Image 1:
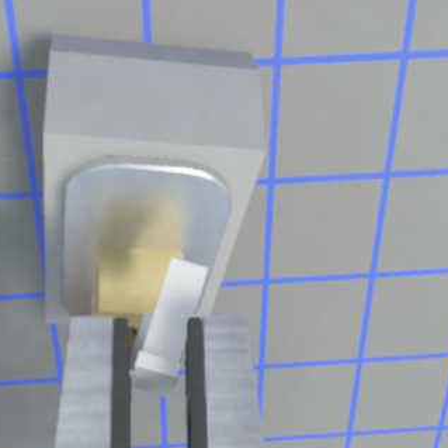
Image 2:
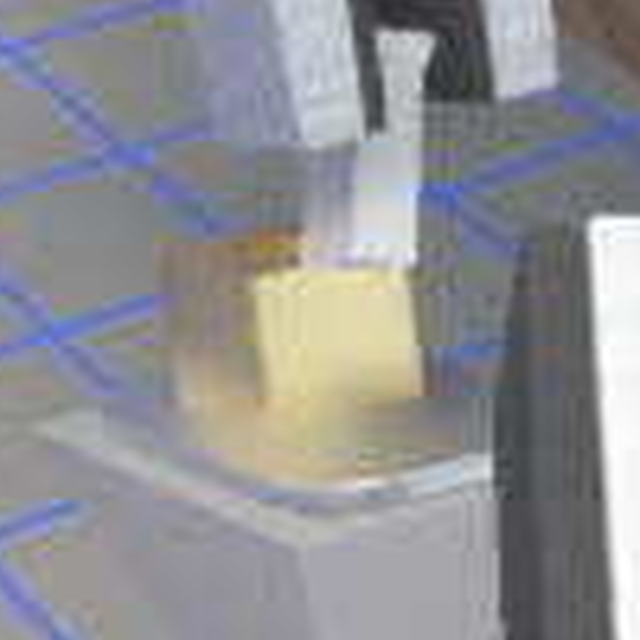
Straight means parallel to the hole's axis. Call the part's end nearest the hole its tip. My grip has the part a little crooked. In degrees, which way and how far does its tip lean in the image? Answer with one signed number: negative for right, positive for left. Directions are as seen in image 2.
11°

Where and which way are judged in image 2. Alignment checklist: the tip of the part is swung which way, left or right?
left

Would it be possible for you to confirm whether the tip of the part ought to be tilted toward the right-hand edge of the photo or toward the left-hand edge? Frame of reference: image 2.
It ought to be tilted toward the right-hand edge.

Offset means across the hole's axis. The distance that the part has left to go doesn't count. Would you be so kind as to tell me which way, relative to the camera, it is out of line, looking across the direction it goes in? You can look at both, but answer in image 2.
Toward the camera

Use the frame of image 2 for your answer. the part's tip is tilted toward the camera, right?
yes

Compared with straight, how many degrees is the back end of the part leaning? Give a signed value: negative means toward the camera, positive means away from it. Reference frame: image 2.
+15°

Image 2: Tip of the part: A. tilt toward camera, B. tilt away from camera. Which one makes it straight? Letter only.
B

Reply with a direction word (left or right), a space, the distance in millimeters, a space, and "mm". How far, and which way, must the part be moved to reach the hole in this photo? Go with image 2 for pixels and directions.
left 6 mm

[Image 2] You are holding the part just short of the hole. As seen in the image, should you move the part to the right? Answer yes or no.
No

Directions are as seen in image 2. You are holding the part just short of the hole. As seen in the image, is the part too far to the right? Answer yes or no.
Yes
